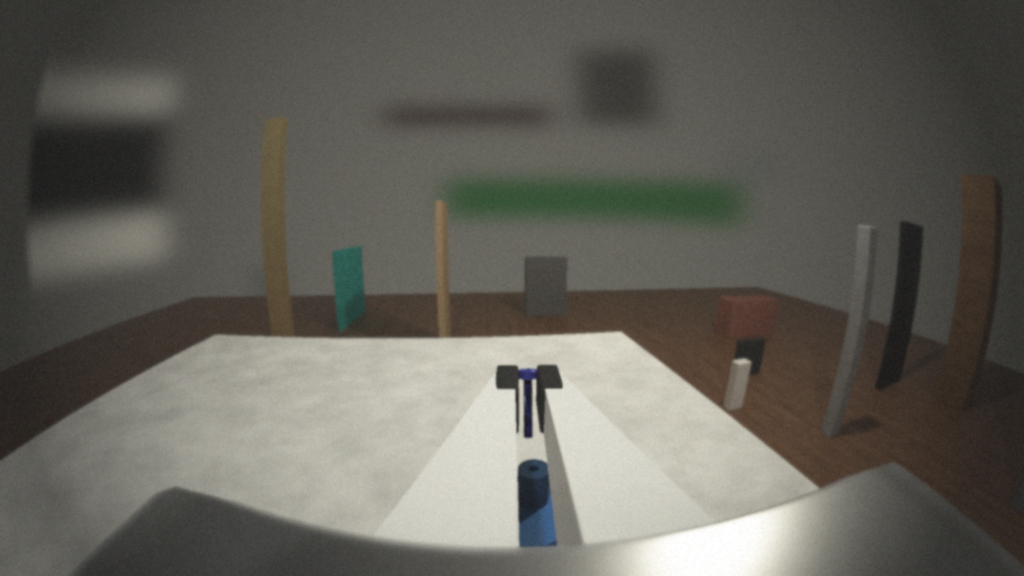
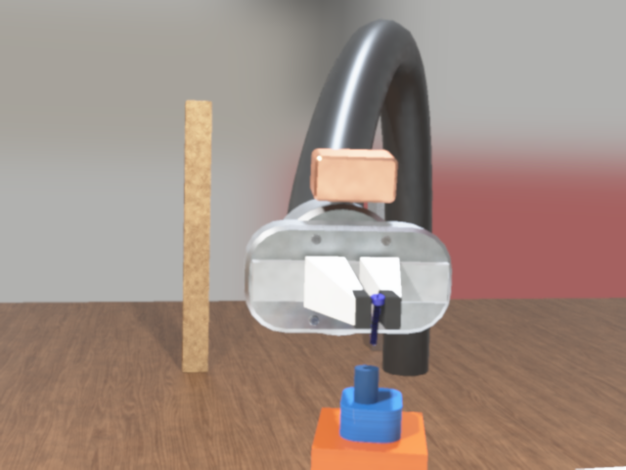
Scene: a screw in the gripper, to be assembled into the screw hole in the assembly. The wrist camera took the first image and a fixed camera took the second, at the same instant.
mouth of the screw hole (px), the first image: (534, 468)
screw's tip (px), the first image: (528, 437)
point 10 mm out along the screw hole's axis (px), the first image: (534, 442)
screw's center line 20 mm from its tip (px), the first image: (527, 371)
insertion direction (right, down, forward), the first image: [0.00, 0.98, 0.17]
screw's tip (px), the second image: (373, 343)
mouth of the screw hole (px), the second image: (366, 368)
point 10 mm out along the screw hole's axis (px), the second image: (367, 343)
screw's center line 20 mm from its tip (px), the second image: (377, 297)
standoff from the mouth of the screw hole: 10.6 mm
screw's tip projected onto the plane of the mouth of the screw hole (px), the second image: (372, 369)
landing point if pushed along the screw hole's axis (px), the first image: (527, 464)
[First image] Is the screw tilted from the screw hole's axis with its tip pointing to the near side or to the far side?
near side
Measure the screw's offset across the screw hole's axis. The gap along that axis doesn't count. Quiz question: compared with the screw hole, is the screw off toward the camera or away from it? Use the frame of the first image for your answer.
Away from it
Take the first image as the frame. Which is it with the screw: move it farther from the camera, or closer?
Move it closer to the camera, 1.9 mm.
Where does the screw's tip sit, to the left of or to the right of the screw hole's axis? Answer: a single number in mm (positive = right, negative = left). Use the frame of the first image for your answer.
-2.0
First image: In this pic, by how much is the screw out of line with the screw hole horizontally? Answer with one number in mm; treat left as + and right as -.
+2.0 mm
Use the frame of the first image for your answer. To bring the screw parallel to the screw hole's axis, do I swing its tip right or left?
left
